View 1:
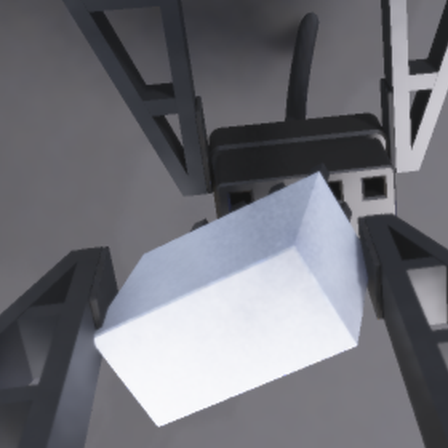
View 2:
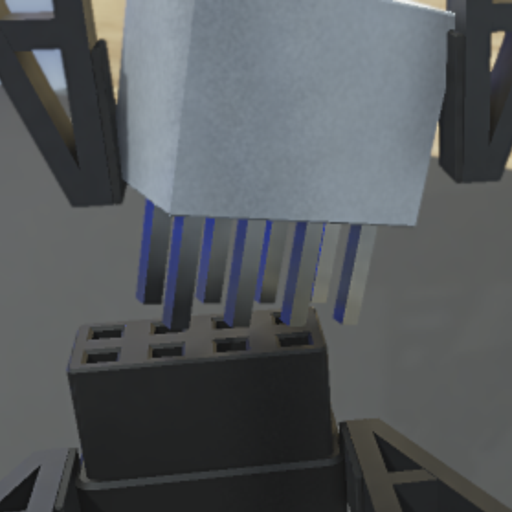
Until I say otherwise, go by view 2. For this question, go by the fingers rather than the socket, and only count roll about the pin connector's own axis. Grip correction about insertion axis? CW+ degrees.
+25°

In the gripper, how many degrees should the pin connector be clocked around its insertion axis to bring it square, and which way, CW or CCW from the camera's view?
25° CW

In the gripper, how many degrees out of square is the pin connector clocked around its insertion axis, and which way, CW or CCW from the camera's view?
25° CCW

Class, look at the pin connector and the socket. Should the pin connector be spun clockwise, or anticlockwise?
clockwise

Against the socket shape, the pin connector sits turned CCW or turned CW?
CCW

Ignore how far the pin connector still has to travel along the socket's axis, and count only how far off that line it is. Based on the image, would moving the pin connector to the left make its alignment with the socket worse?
No

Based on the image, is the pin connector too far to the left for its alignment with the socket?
No

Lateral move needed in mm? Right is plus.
-7 mm

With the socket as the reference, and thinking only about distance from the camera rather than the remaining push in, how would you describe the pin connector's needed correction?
Further from the camera

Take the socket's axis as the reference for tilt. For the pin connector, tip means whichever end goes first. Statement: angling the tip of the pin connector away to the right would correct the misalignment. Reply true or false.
true
